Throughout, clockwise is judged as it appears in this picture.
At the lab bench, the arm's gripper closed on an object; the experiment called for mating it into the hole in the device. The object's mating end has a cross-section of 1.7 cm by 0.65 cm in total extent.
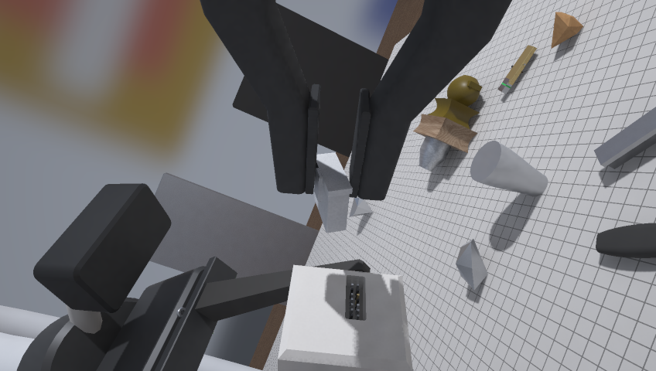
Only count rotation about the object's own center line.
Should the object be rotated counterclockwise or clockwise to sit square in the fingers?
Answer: clockwise
